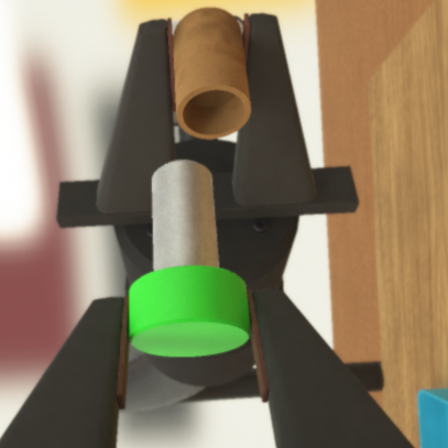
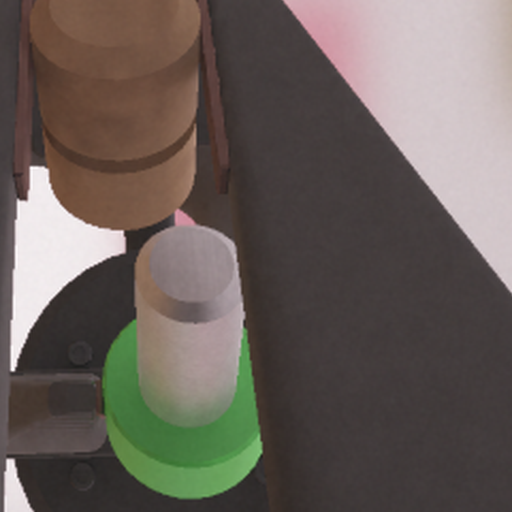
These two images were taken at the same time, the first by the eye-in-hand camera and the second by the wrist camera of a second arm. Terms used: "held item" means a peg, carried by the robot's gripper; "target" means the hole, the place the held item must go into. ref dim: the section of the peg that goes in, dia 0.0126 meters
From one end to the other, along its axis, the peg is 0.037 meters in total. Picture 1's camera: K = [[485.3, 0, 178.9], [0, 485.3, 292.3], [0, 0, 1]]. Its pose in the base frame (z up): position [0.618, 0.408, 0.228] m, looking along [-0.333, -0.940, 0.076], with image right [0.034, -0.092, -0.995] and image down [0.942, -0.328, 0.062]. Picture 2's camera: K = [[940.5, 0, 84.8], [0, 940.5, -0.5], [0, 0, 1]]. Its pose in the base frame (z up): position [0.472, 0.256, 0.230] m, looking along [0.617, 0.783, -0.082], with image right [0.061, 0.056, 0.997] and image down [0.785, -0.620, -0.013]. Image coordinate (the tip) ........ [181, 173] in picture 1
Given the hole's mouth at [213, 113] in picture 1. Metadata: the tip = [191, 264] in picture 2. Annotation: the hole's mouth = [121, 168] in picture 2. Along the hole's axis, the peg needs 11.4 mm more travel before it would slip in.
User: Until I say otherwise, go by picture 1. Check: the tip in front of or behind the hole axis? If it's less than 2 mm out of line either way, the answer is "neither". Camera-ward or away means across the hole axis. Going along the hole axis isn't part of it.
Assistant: Behind
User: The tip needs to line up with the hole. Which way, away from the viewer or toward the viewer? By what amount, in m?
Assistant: Toward, 0.0044 m
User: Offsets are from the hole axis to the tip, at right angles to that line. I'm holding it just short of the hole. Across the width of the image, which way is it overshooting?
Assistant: To the left.
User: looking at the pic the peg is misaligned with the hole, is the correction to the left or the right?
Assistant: to the right
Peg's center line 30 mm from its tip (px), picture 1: [188, 306]
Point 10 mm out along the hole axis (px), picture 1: [216, 152]
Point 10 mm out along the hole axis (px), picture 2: [123, 223]
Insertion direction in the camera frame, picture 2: [-0.05, -0.75, -0.66]
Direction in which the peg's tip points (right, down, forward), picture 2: [-0.05, -0.75, -0.66]
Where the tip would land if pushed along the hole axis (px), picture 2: [193, 202]
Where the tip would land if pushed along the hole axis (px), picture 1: [179, 131]
